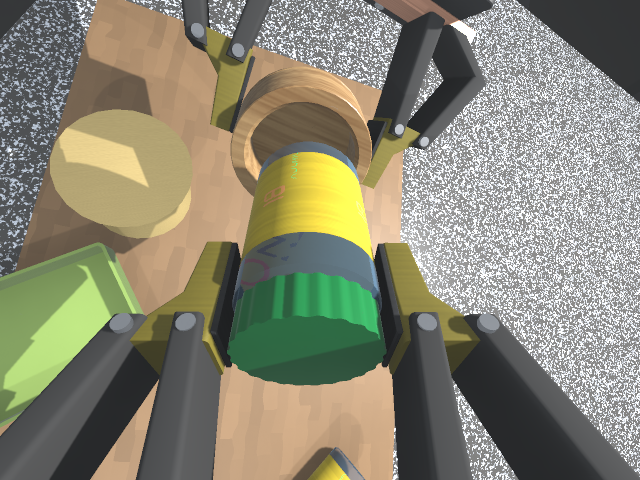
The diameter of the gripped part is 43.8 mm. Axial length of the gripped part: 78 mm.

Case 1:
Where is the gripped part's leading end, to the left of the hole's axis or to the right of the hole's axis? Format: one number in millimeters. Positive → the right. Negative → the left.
+2.2

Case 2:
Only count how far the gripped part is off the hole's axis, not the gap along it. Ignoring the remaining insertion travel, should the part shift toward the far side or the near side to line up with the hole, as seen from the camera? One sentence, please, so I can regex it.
It should shift toward the near side.

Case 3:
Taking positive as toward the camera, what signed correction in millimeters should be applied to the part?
+6.8 mm

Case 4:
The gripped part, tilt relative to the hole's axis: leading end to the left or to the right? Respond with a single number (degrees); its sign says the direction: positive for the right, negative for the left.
+2

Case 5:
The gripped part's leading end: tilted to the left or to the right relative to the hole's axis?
right
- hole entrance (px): [302, 160]
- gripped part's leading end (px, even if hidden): [308, 185]
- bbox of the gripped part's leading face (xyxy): [263, 143, 353, 219]
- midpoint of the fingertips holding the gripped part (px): [307, 264]
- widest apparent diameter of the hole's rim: 107 px
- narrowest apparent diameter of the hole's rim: 96 px
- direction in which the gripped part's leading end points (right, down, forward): [-0.01, -0.72, 0.70]
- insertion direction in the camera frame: [-0.05, -0.71, 0.70]

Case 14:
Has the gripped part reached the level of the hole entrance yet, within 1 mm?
no
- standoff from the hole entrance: 9.8 mm
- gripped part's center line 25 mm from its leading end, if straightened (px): [310, 223]
